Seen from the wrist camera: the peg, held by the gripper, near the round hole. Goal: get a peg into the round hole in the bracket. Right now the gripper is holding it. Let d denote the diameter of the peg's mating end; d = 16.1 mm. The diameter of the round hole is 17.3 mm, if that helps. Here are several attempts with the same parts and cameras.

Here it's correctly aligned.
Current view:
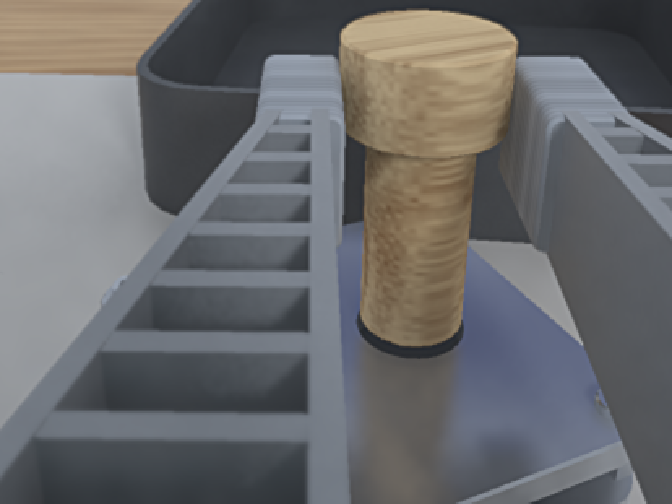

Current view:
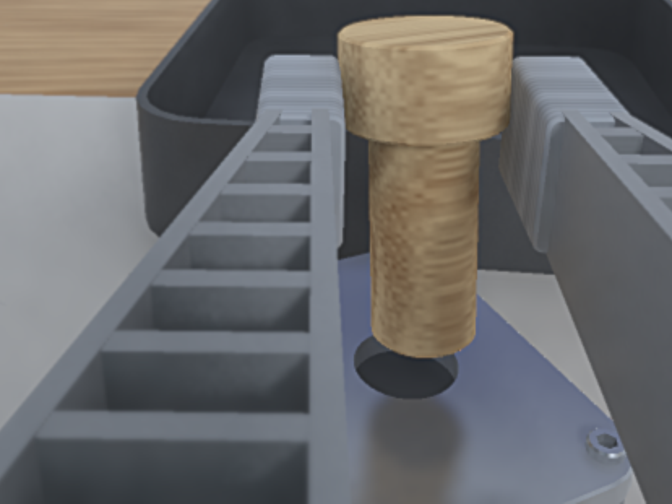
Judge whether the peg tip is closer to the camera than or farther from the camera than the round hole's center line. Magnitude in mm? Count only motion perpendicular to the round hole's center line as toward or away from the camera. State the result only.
4 mm closer

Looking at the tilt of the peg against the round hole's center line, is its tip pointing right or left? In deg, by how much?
3 deg right
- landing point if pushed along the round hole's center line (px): (419, 380)
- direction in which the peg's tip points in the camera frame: [0.04, 0.96, 0.26]
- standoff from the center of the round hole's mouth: 9 mm

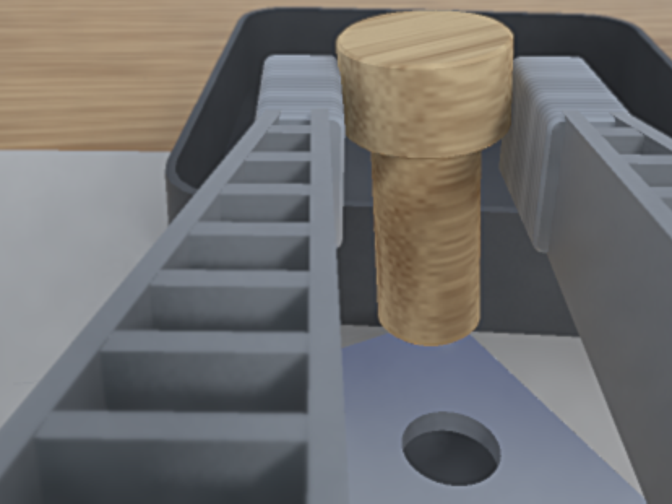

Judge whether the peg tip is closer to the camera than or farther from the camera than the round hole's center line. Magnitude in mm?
2 mm closer

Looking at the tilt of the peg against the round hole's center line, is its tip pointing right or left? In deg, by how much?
4 deg right
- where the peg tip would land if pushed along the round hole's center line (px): (418, 452)
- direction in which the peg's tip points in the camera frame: [0.07, 0.92, 0.39]
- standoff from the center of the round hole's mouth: 29 mm

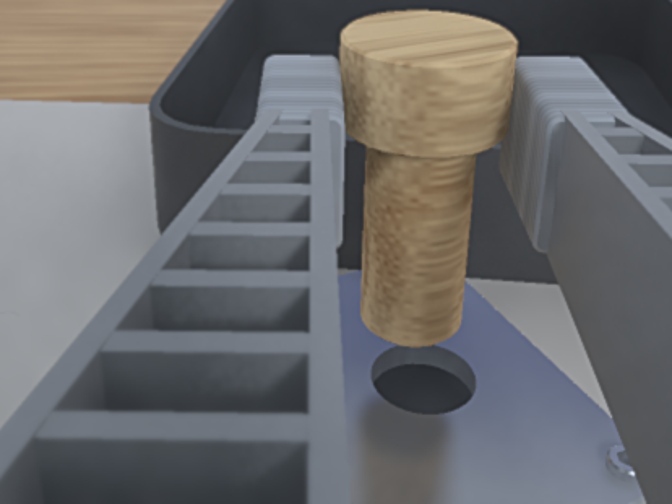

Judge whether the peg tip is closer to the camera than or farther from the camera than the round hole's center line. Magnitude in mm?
1 mm farther

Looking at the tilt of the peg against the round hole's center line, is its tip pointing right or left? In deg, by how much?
0 deg
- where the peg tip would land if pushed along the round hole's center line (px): (406, 371)
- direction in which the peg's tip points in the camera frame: [0.00, 0.92, 0.39]
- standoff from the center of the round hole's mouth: 11 mm

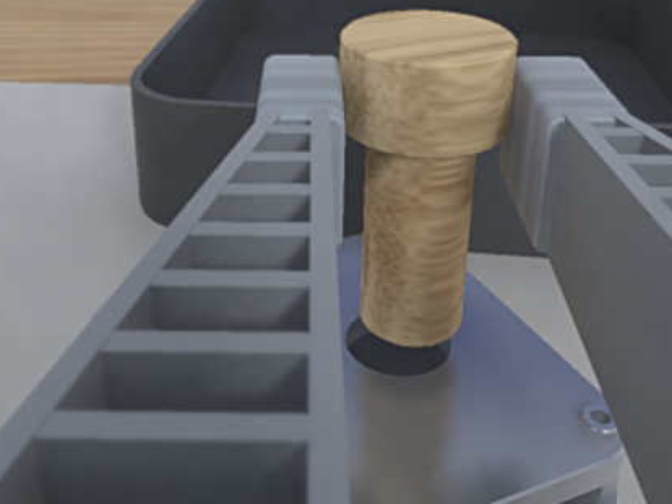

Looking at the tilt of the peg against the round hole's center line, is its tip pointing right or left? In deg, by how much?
0 deg
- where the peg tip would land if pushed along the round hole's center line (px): (408, 340)
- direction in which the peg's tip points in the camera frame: [0.00, 0.92, 0.39]
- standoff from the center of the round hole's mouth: 4 mm

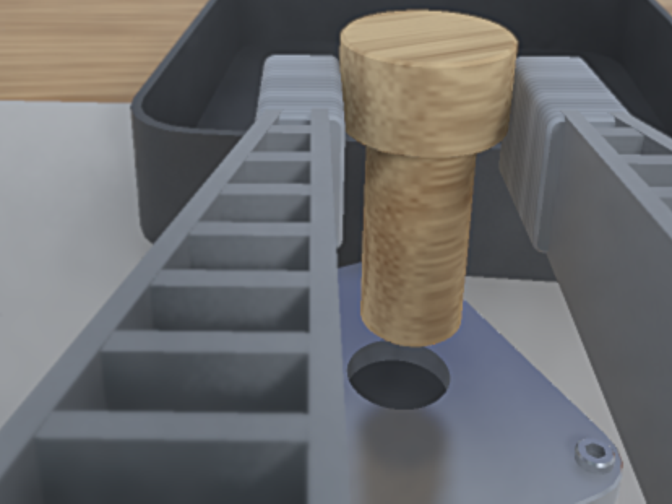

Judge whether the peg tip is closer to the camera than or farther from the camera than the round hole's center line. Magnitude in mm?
1 mm closer

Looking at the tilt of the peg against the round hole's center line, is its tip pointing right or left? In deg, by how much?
0 deg
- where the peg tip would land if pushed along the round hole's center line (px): (406, 377)
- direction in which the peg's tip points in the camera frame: [0.00, 0.92, 0.39]
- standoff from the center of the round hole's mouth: 12 mm

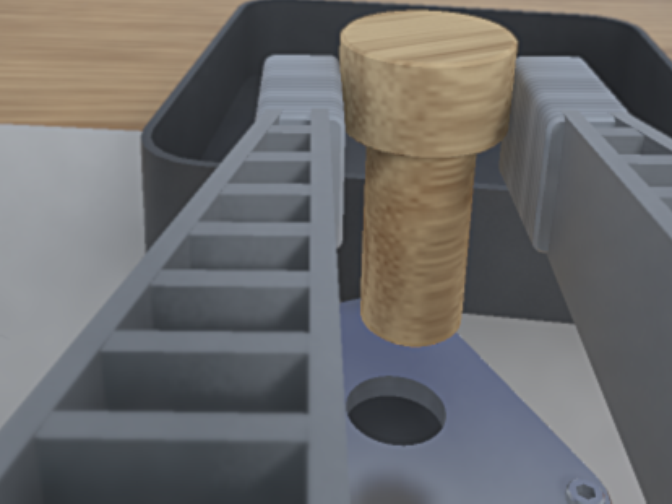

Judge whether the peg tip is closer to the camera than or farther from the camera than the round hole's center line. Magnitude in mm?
2 mm closer

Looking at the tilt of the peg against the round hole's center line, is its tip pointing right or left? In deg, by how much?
1 deg right
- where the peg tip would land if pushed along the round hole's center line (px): (401, 418)
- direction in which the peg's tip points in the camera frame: [0.00, 0.92, 0.39]
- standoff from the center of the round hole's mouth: 20 mm
